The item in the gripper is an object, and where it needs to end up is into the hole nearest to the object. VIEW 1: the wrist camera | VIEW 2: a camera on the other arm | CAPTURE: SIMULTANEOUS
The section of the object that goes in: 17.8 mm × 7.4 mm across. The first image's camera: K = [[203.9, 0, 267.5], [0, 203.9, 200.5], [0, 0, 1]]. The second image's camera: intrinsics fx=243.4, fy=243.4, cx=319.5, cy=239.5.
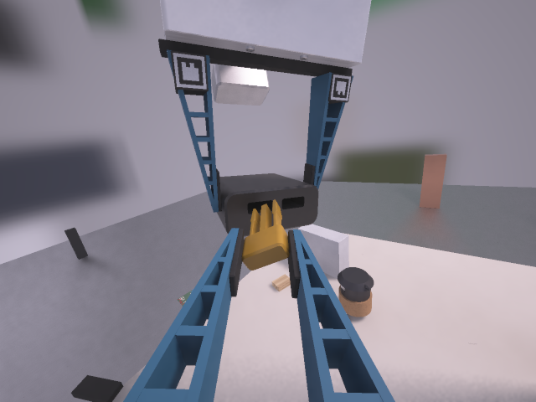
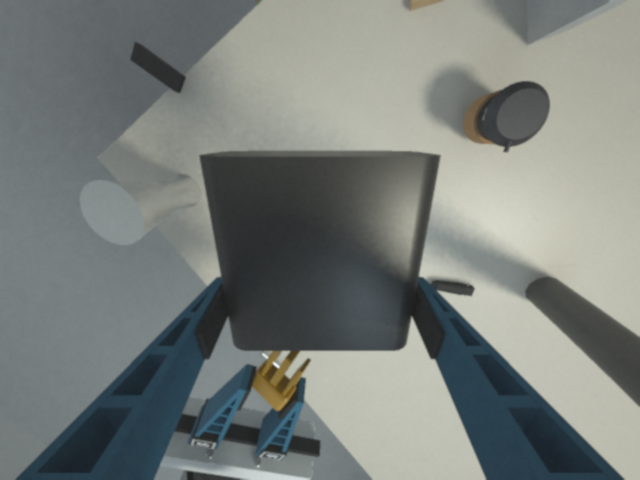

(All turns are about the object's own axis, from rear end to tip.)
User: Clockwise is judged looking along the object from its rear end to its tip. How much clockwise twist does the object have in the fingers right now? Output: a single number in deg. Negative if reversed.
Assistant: -28.7
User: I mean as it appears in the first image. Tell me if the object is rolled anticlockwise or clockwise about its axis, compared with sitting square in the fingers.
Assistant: anticlockwise
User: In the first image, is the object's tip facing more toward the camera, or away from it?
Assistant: away
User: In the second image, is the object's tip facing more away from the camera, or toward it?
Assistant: toward
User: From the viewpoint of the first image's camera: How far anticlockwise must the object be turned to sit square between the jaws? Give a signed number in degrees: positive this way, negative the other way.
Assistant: -28.7
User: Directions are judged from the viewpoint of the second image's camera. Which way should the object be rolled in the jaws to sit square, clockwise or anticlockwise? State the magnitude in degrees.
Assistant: 28.7° anticlockwise
